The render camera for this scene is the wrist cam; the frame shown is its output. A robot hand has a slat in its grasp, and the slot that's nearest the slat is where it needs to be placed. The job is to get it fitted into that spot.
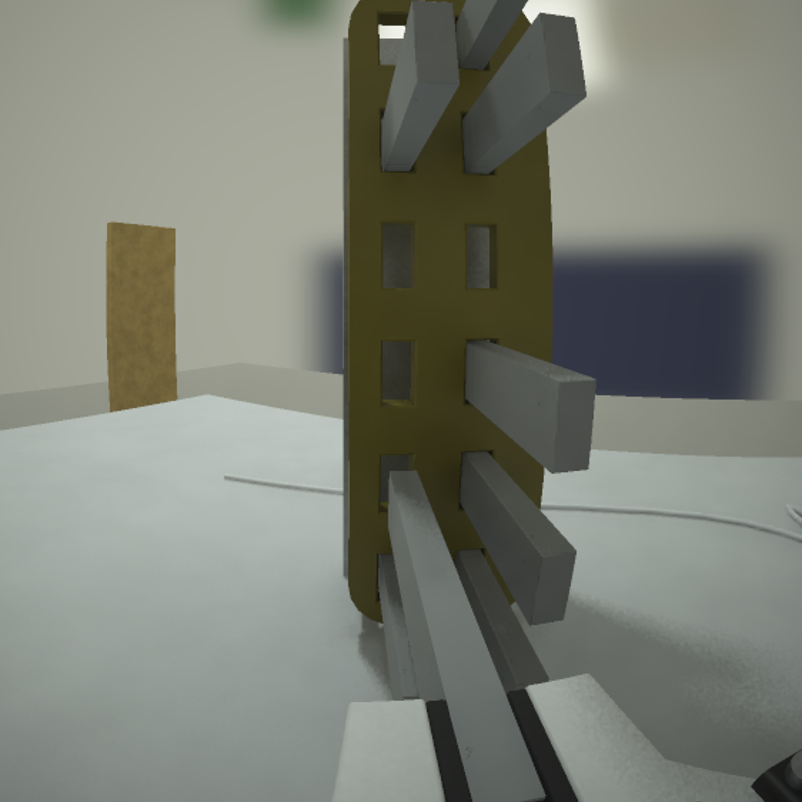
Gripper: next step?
It's lined up and straight, so slide it straight in.

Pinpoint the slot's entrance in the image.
(396, 484)

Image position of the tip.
(401, 498)

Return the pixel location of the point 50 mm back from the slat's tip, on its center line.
(432, 608)

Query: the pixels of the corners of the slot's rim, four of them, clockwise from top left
(381, 456), (412, 455), (410, 512), (380, 512)

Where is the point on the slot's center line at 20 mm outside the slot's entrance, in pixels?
(405, 515)

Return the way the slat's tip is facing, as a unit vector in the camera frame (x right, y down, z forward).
[0.01, 0.00, 1.00]

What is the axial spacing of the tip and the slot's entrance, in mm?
9 mm

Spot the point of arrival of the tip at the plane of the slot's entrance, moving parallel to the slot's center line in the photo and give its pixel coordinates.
(398, 485)
